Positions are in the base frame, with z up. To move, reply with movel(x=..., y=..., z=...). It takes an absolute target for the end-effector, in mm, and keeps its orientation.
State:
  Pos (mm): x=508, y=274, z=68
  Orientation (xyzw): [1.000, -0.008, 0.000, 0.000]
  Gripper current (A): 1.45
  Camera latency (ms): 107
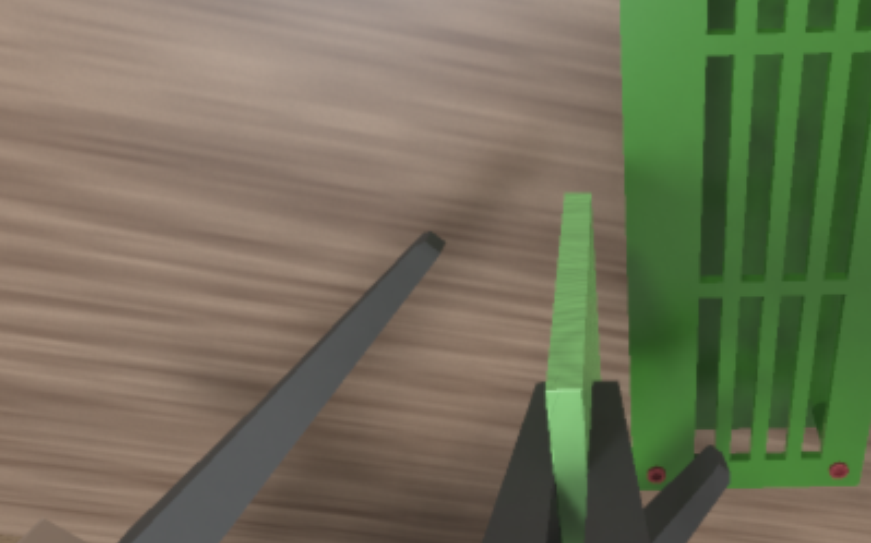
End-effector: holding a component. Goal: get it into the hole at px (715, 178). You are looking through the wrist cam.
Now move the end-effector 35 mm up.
movel(x=508, y=274, z=103)
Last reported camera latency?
107 ms
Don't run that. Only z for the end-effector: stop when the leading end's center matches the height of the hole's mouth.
movel(x=508, y=274, z=54)
